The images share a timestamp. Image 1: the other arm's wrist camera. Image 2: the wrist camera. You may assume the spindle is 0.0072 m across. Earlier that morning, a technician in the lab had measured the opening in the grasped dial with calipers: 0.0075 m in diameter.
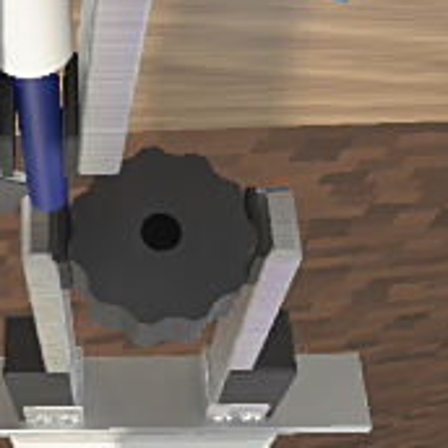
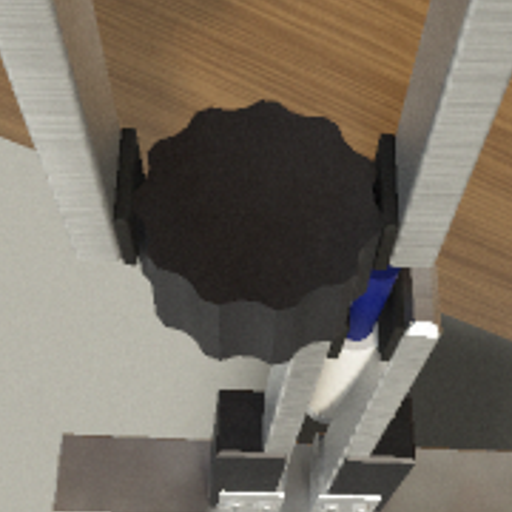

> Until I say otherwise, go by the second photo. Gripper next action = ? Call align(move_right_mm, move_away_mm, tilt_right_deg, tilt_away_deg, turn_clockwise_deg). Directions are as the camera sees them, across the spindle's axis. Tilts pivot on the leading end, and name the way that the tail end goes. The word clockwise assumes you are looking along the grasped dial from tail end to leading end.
align(18.9, 7.4, 2, -11, 0)
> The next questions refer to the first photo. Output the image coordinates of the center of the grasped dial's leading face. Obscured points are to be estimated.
(161,232)
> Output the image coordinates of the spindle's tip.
(48,194)
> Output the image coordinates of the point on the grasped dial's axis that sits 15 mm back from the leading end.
(156,257)
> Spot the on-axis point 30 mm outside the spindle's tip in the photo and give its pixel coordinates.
(57,273)
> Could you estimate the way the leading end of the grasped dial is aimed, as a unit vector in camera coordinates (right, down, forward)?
[-0.06, -0.42, -0.91]
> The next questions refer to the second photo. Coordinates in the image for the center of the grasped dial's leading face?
(256,261)
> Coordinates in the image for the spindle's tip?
(380,259)
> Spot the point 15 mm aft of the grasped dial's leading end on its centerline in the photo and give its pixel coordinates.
(258,207)
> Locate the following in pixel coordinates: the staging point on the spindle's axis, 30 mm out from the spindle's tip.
(408,184)
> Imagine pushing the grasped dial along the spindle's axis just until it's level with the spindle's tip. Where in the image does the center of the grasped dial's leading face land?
(255,278)
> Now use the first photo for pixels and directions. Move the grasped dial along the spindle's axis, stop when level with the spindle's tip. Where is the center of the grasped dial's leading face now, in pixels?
(162,208)
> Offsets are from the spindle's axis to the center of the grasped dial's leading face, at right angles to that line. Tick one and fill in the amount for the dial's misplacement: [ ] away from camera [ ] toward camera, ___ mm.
Toward camera, 3.4 mm
